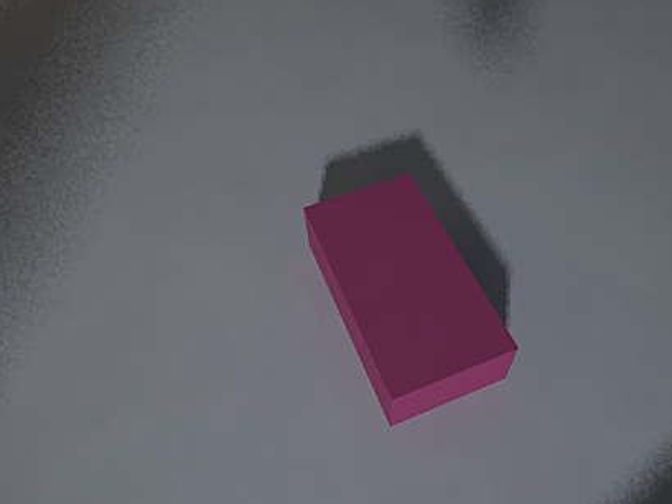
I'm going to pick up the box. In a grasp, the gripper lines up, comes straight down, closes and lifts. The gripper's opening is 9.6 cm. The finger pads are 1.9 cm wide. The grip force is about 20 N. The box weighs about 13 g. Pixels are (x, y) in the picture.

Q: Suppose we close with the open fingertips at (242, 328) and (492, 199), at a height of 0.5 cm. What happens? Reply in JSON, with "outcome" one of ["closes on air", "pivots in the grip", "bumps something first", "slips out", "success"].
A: {"outcome": "success"}
